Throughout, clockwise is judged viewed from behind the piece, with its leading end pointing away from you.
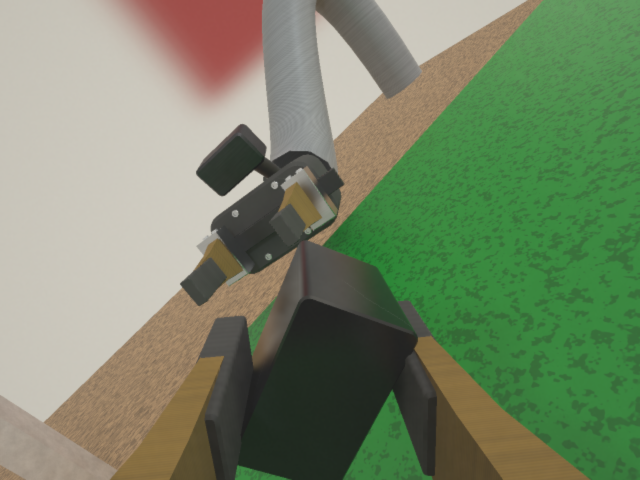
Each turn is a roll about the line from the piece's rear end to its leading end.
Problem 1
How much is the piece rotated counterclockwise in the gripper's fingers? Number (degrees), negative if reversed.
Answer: -27
